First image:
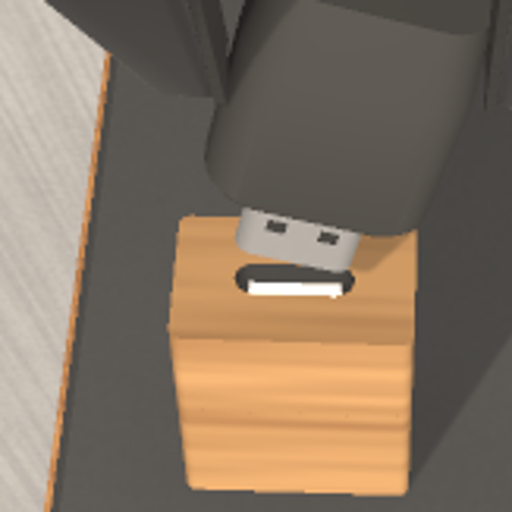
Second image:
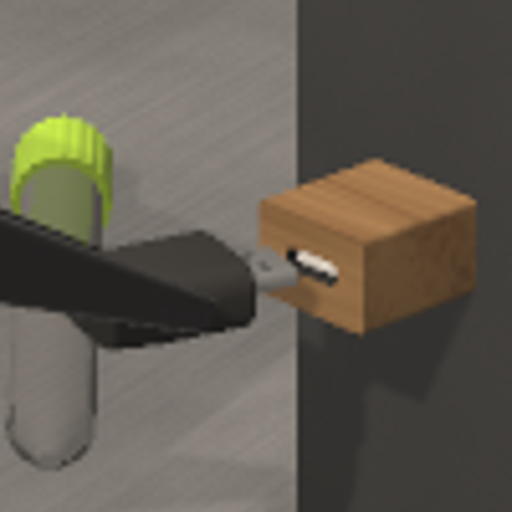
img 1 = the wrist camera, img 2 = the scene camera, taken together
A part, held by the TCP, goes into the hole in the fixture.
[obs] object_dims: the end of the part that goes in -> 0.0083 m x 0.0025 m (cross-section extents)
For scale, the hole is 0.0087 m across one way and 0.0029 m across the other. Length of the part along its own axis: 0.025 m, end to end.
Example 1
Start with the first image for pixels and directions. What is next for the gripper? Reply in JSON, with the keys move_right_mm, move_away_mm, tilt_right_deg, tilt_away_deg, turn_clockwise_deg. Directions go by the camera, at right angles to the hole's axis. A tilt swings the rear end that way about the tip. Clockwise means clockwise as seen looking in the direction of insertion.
{"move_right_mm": 0.1, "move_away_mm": 1.5, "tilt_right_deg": -15, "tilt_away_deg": 1, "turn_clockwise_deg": 0}
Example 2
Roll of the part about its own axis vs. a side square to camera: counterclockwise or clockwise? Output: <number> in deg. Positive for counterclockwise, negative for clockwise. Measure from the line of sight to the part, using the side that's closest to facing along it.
11
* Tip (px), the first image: [292, 251]
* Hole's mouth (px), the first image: [294, 279]
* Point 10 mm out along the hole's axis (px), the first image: [290, 177]
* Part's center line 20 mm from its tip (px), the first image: [366, 33]
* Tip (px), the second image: [282, 265]
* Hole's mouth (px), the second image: [311, 267]
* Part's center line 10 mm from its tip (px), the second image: [203, 282]
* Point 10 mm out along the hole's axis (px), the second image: [246, 291]
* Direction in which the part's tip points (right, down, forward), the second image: [0.88, -0.23, 0.41]
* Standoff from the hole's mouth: 4.5 mm
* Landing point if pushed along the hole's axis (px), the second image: [311, 255]
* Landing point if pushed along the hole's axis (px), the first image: [294, 295]
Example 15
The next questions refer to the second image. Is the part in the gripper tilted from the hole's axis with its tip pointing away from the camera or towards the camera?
Towards
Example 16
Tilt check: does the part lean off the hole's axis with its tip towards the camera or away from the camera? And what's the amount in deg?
Towards, 13 deg
